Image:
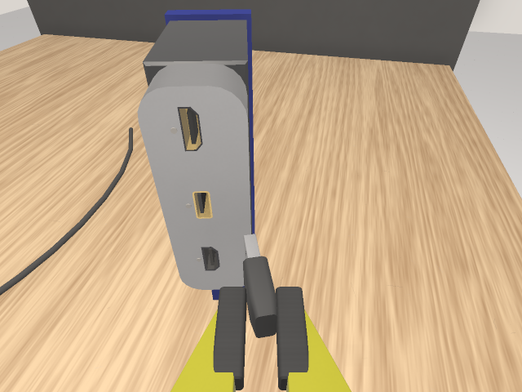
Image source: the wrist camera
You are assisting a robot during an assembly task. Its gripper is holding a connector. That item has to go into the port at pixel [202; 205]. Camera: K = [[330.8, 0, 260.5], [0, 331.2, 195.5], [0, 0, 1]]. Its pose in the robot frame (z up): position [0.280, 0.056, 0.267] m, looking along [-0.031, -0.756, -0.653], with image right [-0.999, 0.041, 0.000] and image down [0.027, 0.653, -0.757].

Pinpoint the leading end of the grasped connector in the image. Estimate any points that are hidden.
(249, 244)

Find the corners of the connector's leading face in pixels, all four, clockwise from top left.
(243, 234), (255, 233), (255, 254), (244, 255)

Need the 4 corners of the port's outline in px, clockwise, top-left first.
(193, 192), (207, 192), (211, 217), (198, 217)

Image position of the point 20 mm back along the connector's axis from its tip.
(259, 291)

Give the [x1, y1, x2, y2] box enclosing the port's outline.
[193, 192, 211, 217]

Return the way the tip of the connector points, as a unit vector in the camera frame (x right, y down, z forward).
[-0.18, -0.65, 0.74]

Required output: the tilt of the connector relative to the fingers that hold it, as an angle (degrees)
10

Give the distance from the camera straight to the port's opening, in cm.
12.7 cm

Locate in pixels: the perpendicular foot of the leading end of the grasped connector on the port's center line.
(199, 226)

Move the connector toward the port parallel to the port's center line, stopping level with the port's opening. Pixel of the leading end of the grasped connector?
(249, 223)

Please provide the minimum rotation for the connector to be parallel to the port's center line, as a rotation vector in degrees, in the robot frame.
[1, 0, -8]

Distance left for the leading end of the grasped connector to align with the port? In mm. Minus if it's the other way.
18.3

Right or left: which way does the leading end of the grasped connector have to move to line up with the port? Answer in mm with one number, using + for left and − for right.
18.3

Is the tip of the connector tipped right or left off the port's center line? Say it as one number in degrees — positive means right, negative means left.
-8

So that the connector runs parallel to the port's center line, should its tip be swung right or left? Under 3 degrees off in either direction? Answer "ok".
right

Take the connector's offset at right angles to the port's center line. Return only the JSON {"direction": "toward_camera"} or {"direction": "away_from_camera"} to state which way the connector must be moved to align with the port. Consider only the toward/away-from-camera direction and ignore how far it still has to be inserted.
{"direction": "toward_camera"}

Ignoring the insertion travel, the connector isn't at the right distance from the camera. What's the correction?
Bring it closer to the camera.

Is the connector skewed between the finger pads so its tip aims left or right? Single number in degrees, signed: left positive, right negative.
10

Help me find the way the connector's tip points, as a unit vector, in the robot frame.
[0.14, -0.99, 0.01]

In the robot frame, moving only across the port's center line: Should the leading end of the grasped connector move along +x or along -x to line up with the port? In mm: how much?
17.3 mm +x

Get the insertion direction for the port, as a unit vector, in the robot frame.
[0.00, -1.00, 0.00]
